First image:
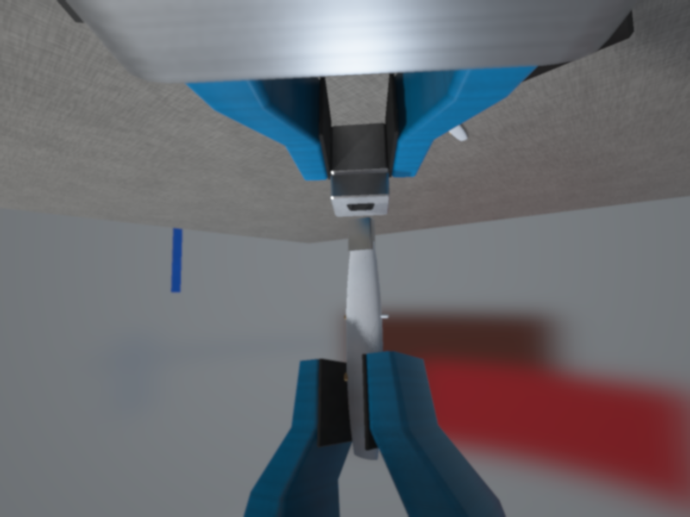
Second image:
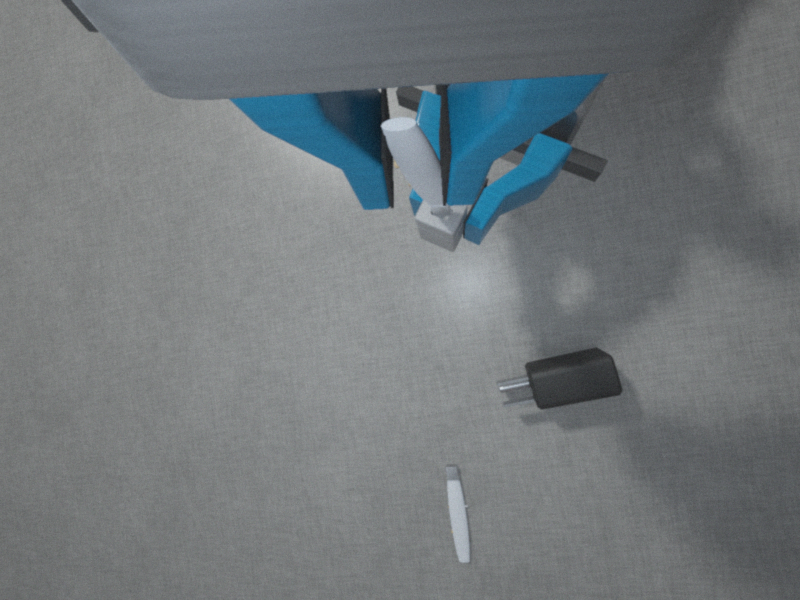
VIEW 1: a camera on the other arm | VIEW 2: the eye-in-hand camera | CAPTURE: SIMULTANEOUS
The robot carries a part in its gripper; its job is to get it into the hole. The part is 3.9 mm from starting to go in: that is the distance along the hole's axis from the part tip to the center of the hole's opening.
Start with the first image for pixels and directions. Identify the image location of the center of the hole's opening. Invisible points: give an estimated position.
[360, 207]

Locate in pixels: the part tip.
[362, 219]

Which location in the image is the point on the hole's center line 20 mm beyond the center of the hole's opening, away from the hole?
[362, 275]

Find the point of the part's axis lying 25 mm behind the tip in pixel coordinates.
[363, 309]

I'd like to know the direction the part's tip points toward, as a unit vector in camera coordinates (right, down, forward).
[-0.01, -0.99, 0.12]

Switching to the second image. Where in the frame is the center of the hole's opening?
[440, 211]

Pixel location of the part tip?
[441, 207]

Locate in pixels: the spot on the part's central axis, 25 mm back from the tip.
[429, 185]

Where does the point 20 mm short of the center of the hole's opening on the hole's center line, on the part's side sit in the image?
[438, 186]

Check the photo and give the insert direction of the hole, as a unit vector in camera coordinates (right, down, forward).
[0.14, 0.16, 0.98]

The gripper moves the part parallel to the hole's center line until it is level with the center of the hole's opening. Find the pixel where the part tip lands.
[441, 211]

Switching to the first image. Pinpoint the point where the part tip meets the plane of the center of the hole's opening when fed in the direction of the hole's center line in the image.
[361, 207]

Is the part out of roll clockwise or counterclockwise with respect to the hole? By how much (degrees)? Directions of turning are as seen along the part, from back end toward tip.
counterclockwise, 24°

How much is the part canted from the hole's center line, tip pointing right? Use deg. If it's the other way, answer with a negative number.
1

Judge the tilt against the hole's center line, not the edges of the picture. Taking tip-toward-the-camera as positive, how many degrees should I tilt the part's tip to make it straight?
-10 degrees
